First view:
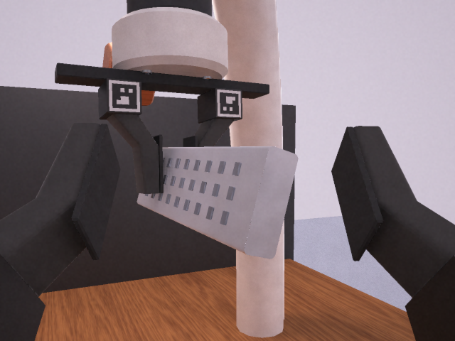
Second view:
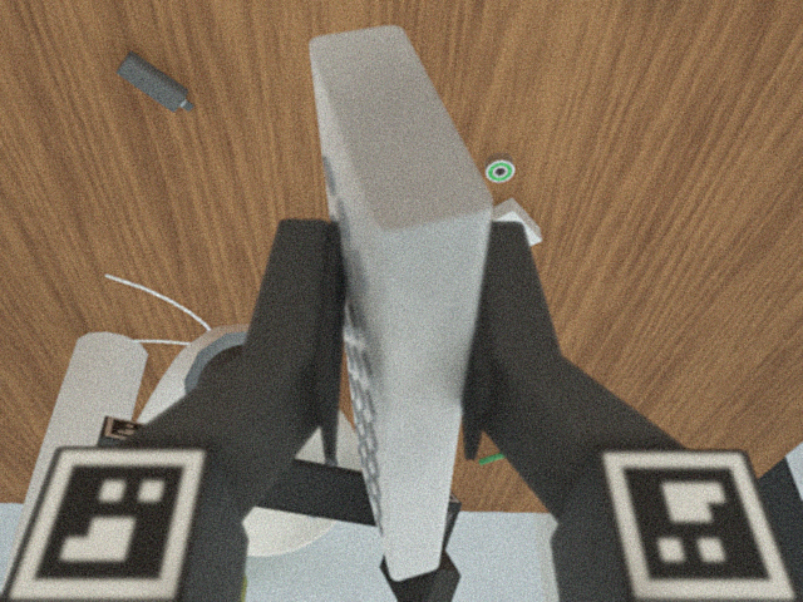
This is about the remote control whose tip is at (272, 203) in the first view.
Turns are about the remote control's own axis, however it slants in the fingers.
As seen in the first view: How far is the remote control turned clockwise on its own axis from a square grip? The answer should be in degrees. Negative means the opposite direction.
+15.8

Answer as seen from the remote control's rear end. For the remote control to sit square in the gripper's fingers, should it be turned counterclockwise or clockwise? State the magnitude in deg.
15.8° clockwise
